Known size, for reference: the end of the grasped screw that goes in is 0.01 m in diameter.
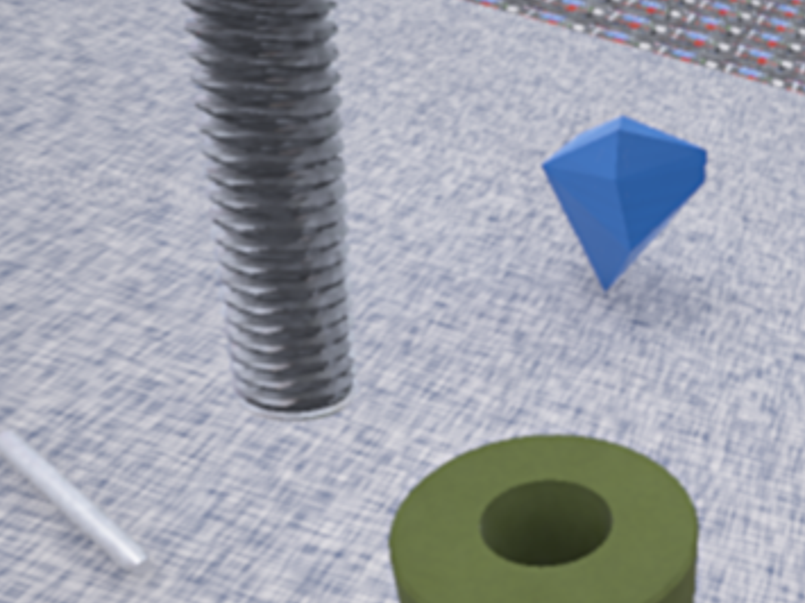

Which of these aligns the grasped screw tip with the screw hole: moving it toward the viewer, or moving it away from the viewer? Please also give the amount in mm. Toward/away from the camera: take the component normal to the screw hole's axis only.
17.9 mm toward

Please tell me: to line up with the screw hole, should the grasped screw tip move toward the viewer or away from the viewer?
toward

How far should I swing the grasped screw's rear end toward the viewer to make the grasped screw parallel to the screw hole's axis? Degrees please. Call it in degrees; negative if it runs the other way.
+2.6

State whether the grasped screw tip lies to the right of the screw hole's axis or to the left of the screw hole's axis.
left

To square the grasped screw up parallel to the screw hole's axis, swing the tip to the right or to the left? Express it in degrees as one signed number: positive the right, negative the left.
+7.5

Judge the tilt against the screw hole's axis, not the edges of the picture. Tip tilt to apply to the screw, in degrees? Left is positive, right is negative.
-7.5°
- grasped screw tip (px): (296, 393)
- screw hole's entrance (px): (546, 521)
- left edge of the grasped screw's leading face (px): (234, 395)
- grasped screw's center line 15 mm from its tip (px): (280, 223)
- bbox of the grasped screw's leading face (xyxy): [234, 366, 355, 423]
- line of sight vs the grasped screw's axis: 59.9°
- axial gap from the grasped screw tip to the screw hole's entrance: 3.3 mm
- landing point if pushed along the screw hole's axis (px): (305, 425)
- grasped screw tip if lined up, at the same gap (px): (544, 488)
